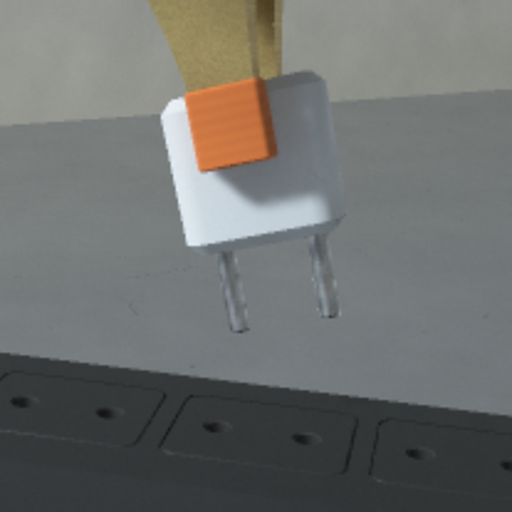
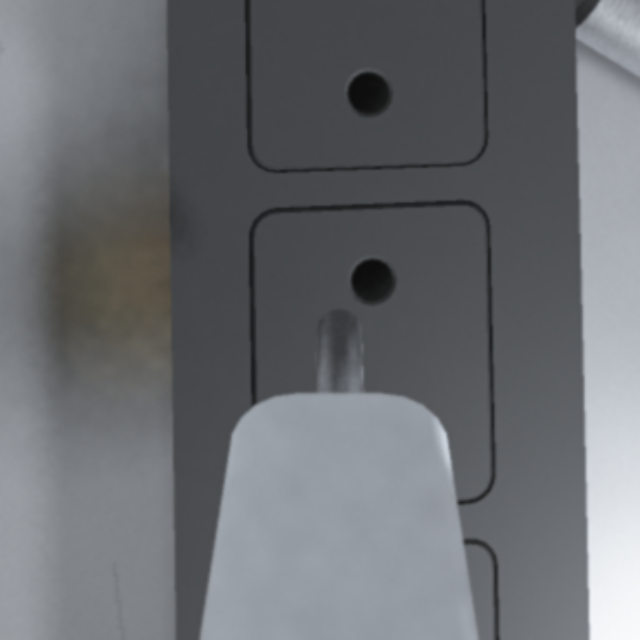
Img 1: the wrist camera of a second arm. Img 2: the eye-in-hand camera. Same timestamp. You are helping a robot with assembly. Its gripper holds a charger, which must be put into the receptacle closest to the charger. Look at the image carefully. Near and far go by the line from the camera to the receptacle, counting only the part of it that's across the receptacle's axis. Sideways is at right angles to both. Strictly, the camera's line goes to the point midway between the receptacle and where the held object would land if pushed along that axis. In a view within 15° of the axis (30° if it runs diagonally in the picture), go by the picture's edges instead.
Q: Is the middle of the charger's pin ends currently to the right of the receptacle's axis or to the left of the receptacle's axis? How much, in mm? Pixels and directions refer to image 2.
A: 5.8 mm left

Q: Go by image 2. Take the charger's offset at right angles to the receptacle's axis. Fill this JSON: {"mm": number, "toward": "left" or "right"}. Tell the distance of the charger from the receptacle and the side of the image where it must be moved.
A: {"mm": 5.8, "toward": "right"}

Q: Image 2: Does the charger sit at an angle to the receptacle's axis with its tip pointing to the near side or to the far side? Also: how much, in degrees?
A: 12 deg to the near side

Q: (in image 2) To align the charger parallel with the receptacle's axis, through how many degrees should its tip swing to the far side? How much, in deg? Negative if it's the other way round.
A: 12

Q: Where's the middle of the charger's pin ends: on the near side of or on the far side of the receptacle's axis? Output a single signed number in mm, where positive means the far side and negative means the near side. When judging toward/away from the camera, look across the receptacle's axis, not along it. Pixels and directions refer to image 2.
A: -4.7

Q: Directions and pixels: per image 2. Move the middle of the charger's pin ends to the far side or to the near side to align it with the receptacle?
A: Far side

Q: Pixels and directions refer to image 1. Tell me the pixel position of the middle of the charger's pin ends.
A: [285, 324]

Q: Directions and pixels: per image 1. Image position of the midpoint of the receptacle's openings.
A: [261, 432]

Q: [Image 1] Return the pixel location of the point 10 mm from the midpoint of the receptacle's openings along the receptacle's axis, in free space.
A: [265, 387]

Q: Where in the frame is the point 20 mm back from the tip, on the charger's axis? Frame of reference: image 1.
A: [266, 225]

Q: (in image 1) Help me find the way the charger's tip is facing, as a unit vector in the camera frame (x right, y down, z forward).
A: [0.20, 0.93, 0.30]

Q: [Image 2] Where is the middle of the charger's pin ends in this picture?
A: [339, 408]

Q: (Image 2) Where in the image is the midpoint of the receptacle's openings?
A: [373, 357]

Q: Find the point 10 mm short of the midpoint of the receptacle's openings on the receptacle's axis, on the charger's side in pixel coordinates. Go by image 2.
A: [388, 385]

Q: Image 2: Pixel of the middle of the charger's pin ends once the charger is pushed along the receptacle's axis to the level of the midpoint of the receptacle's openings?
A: [316, 343]

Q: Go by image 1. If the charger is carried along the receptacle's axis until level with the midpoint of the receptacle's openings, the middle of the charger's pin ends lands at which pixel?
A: [277, 419]

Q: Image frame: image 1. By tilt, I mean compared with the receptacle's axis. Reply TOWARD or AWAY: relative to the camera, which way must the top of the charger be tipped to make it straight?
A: TOWARD

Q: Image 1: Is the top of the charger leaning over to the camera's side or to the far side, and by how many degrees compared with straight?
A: To the far side, 10 degrees.
